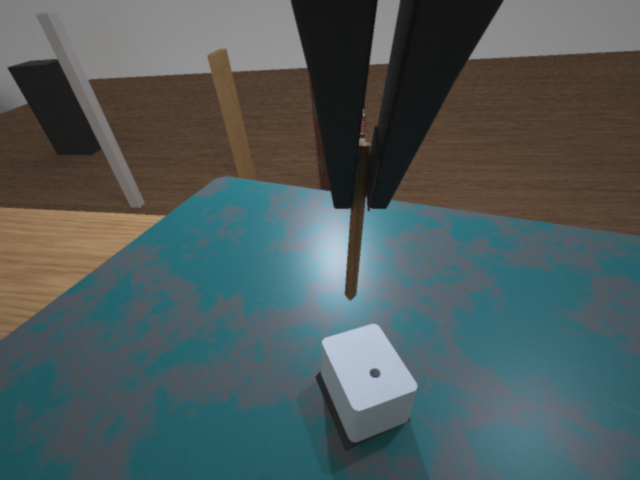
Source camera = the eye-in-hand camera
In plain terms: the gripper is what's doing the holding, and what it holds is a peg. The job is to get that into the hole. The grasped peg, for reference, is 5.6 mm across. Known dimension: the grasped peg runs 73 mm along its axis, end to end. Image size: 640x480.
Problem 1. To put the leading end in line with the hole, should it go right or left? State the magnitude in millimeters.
Right, 17.0 mm

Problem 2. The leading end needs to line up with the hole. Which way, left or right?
Right

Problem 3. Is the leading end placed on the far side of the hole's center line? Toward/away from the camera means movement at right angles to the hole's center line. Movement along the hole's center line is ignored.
No

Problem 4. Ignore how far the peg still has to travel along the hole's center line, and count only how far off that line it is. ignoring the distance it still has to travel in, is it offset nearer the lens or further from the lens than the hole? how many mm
nearer the lens, 3.6 mm

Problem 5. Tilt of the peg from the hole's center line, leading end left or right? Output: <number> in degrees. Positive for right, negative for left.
0

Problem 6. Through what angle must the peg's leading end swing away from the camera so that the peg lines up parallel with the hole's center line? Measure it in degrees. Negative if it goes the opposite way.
5

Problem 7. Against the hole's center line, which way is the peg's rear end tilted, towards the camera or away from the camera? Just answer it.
Away
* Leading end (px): (350, 299)
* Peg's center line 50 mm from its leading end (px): (358, 202)
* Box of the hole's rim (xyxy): [369, 368, 380, 377]
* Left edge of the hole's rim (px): (369, 372)
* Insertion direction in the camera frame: [-0.01, 0.81, 0.58]
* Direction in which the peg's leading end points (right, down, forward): [-0.02, 0.86, 0.51]
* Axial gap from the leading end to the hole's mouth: 58.2 mm
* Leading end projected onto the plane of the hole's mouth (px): (344, 373)
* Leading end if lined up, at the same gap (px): (386, 299)
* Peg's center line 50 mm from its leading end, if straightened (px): (356, 207)
